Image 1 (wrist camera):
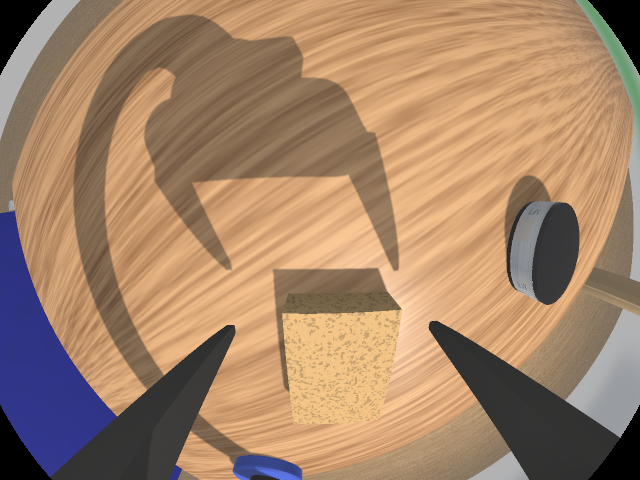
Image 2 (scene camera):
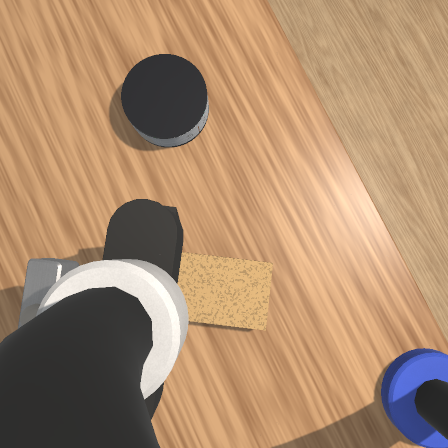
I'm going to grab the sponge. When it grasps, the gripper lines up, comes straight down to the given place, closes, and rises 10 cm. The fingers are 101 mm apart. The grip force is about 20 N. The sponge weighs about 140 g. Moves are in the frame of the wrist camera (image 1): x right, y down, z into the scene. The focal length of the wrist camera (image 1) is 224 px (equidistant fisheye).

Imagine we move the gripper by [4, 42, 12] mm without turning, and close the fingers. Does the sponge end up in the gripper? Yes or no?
No

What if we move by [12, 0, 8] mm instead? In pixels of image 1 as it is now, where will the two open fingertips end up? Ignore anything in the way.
[261, 325] and [440, 317]

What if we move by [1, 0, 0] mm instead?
[237, 328] and [431, 324]

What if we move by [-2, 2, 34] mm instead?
[250, 311] and [404, 310]

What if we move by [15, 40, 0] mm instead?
[268, 393] and [439, 380]

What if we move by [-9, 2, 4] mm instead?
[222, 327] and [410, 327]

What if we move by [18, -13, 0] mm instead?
[267, 305] and [458, 297]

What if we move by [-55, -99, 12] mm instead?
[167, 155] and [325, 141]
